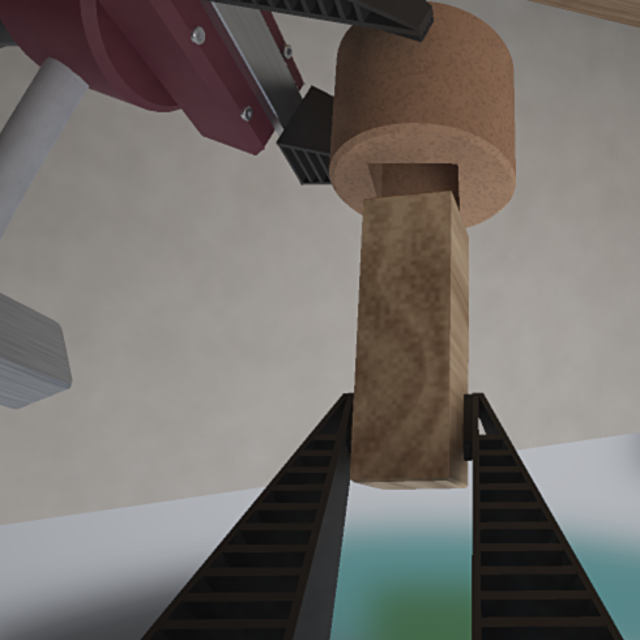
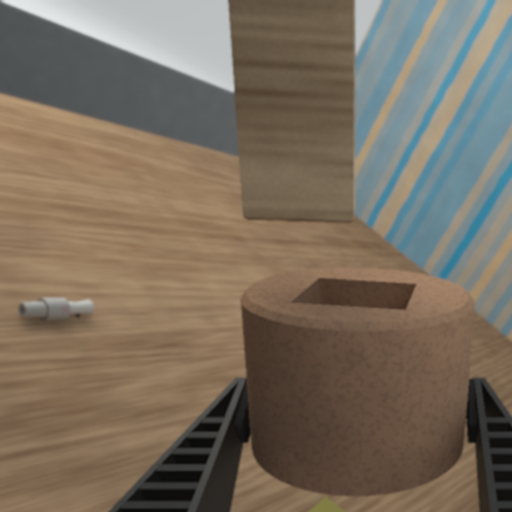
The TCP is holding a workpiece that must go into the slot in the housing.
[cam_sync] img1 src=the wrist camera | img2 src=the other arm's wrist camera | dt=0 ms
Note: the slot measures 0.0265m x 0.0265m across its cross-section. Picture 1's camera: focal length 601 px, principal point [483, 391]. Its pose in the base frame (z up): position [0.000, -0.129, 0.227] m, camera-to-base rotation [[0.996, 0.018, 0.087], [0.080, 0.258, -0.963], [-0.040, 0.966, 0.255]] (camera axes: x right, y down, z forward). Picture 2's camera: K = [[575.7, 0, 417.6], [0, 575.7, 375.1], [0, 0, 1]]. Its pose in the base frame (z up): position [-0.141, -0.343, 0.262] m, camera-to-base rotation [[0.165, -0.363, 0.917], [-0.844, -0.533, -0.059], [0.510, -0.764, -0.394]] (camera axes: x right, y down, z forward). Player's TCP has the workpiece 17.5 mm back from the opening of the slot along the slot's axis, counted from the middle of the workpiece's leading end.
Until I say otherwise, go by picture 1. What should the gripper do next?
Twist the workpiece 10° clockwise, as seen from its rear end. Shift the workpiece 1 mm left and 14 mm away from the camera. Then guide it straight in.

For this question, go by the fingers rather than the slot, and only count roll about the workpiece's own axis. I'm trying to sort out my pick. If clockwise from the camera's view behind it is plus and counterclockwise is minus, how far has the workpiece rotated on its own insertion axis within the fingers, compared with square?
-10°
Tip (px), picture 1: [418, 216]
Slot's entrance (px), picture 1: [416, 189]
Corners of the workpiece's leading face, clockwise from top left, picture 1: [367, 198], [449, 190], [465, 232], [392, 238]
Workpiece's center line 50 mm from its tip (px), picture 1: [415, 386]
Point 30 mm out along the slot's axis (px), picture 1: [414, 277]
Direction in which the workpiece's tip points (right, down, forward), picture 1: [0.00, -0.97, 0.24]
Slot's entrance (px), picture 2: [358, 292]
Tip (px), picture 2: [304, 215]
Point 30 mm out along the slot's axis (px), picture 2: [358, 163]
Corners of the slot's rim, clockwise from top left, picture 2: [290, 302], [319, 277], [416, 283], [405, 310]
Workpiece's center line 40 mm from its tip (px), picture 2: [298, 24]
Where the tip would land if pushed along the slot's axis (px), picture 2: [306, 286]
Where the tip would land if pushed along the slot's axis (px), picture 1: [420, 162]
